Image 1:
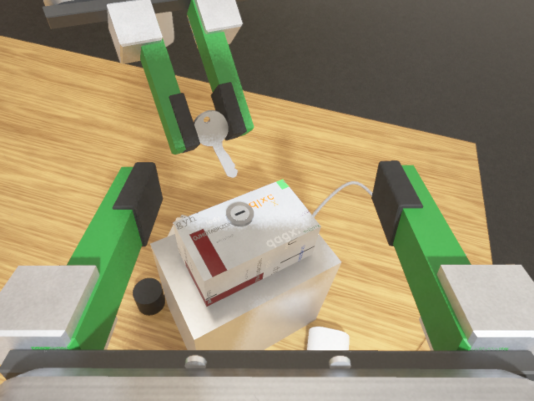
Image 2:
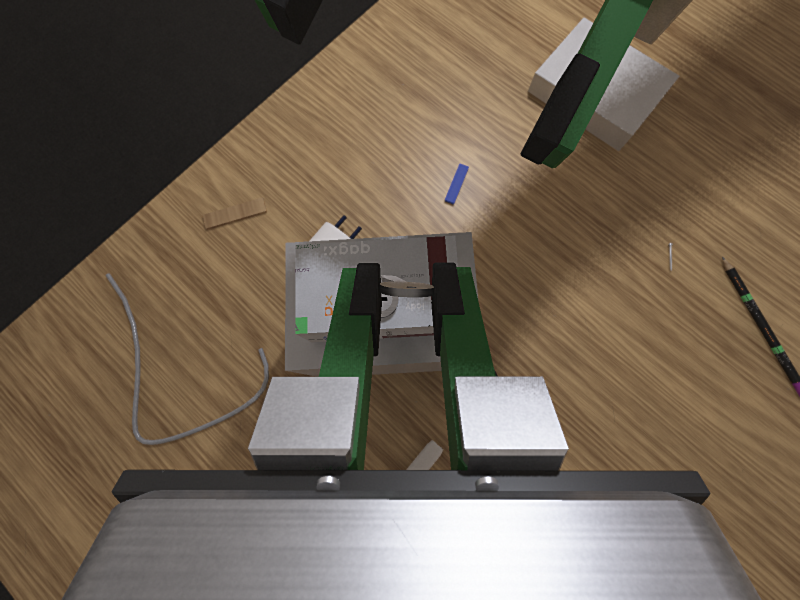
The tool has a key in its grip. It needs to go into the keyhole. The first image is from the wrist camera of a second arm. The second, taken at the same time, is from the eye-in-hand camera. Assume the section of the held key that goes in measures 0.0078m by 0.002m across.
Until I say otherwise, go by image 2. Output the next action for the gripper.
Swing the key's rear end 15.3° left and 22.4° up in the image, pivoting on its leading end. Turn it 3.1° counterclockwise, as seen from its rear end. Move the key 5 mm left and 1 mm down in the image. Then slide it straight in.

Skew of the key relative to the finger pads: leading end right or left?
Left
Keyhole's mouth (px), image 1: (240, 213)
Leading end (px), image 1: (234, 176)
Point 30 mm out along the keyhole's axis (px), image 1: (241, 185)
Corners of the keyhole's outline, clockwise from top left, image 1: (234, 213), (244, 209), (245, 212), (235, 216)
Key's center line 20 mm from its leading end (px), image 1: (221, 150)
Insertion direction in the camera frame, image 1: [-0.07, 0.65, 0.76]
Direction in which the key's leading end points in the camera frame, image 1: [0.35, 0.76, 0.55]
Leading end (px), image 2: (386, 277)
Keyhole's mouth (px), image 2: (380, 299)
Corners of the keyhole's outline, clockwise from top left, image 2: (372, 297), (387, 296), (387, 300), (372, 301)
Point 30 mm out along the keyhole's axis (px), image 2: (376, 285)
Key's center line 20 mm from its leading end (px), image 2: (396, 283)
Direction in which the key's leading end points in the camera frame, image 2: [-0.25, -0.17, 0.95]
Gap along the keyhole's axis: 42 mm
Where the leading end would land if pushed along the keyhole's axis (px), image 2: (389, 298)
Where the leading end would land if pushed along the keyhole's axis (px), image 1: (233, 216)
